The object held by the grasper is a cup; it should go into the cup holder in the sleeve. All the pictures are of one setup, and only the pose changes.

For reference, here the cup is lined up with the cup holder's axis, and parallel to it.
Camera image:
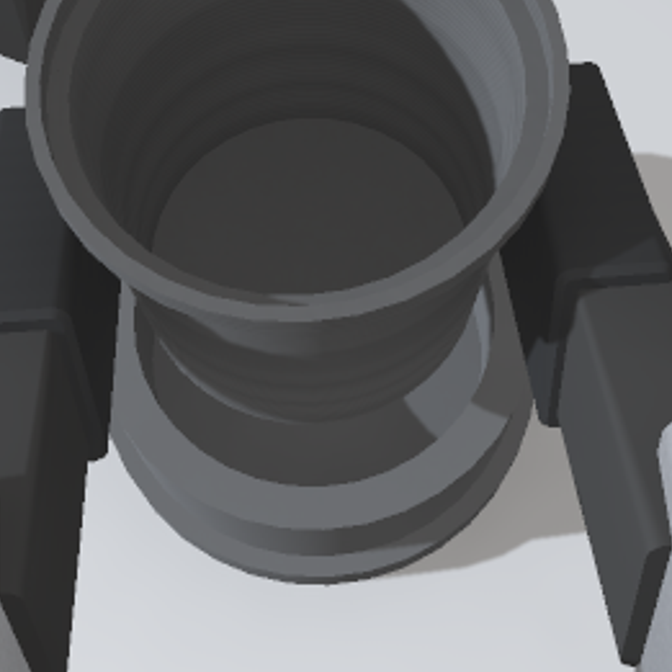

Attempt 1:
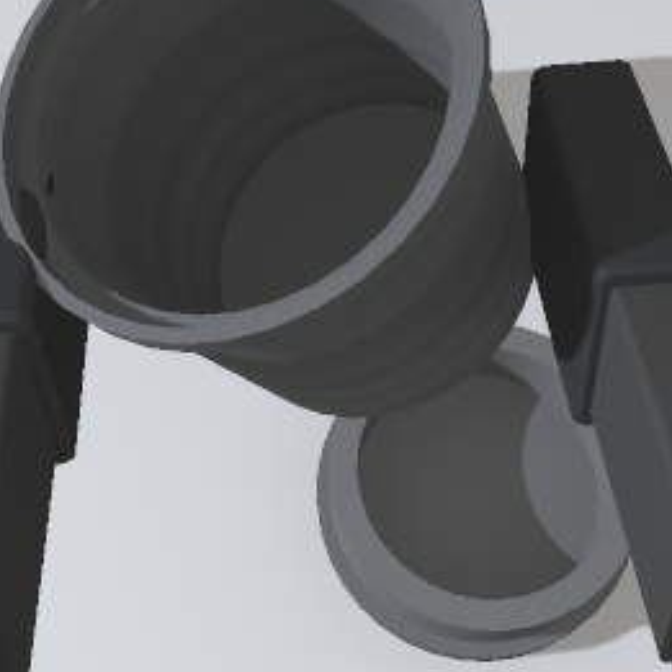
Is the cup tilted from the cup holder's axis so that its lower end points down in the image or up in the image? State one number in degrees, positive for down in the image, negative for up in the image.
-2
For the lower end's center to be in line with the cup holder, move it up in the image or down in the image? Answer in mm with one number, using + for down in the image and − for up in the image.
2.9
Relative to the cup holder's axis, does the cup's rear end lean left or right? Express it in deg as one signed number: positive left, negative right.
19
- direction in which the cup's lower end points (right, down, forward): [0.37, 0.34, 0.86]

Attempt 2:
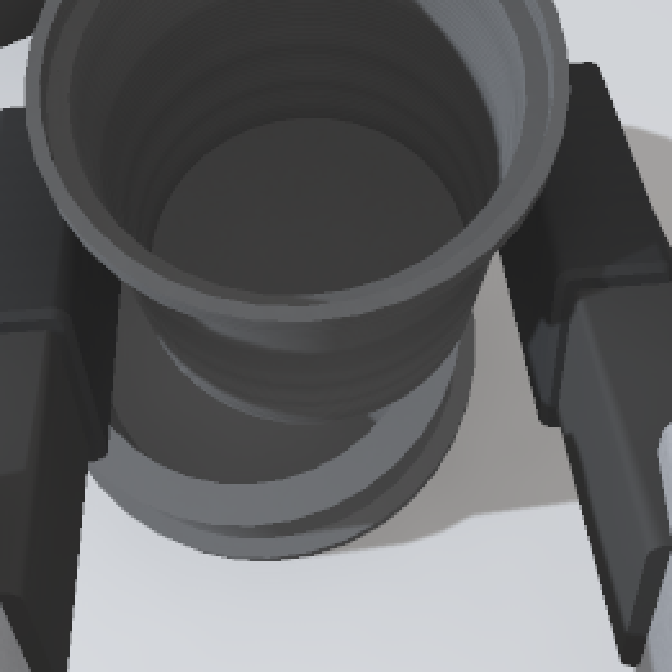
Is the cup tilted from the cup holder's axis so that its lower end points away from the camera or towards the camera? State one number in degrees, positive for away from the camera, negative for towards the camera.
-5
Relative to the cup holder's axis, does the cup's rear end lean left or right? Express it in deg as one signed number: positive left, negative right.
-5
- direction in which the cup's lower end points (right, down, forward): [0.05, 0.40, 0.91]

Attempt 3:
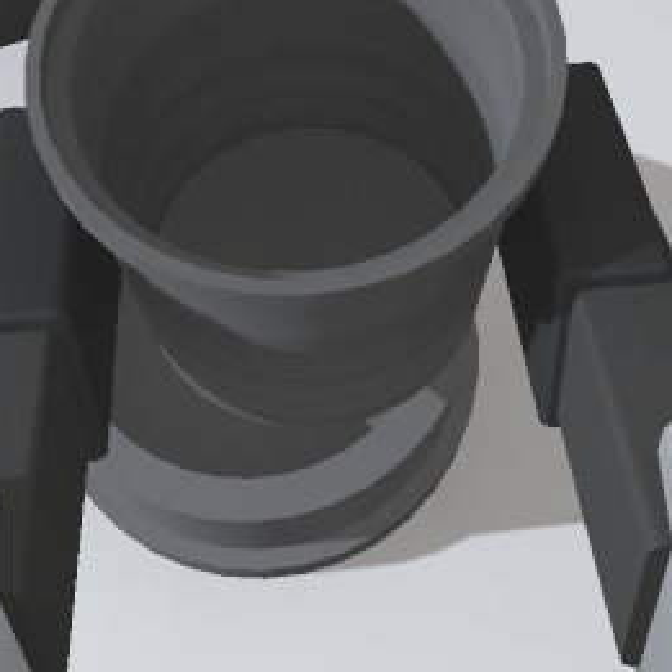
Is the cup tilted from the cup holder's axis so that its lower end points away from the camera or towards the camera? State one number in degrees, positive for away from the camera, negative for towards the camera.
-3
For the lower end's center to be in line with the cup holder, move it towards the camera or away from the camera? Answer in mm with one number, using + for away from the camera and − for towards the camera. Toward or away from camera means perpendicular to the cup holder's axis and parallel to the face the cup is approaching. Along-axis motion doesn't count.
2.0
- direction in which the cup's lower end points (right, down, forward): [0.05, 0.46, 0.89]

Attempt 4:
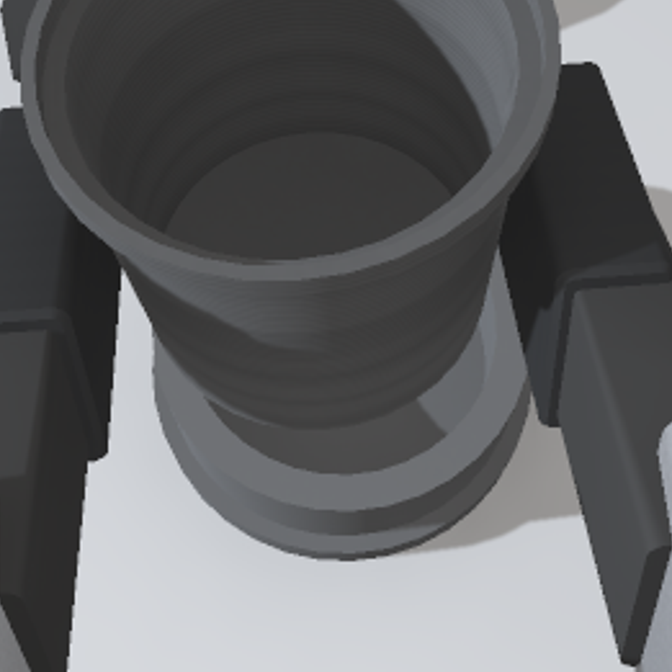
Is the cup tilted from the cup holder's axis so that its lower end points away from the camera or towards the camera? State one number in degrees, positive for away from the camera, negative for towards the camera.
-5
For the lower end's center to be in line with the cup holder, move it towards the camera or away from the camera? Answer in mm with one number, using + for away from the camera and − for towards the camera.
6.7
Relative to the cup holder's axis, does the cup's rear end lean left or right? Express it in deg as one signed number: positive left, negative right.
2
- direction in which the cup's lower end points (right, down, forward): [0.08, 0.48, 0.87]

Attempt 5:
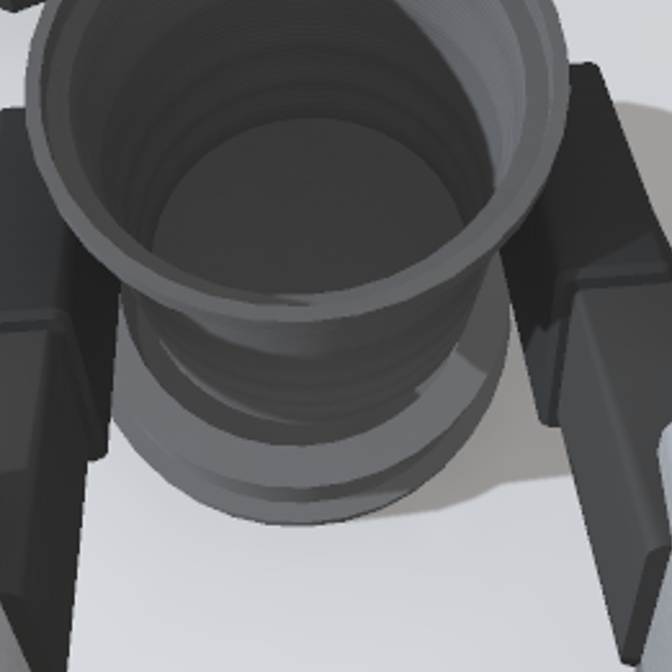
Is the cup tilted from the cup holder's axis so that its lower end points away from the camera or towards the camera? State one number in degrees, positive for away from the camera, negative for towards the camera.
-6
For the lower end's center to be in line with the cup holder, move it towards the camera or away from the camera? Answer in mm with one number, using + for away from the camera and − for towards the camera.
3.0
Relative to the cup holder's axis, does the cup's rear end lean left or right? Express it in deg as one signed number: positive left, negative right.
2
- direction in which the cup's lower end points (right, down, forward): [0.05, 0.40, 0.91]

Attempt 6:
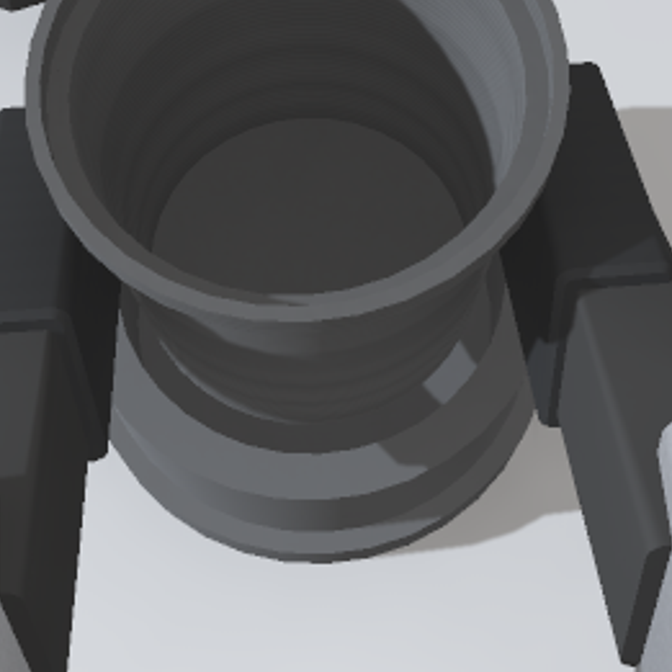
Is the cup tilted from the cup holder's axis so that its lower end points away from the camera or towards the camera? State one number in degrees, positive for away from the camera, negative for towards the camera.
0
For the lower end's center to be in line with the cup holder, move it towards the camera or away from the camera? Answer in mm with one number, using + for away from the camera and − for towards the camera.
0.5
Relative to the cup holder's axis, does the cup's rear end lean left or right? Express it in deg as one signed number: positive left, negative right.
0
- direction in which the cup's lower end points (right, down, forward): [0.05, 0.40, 0.91]
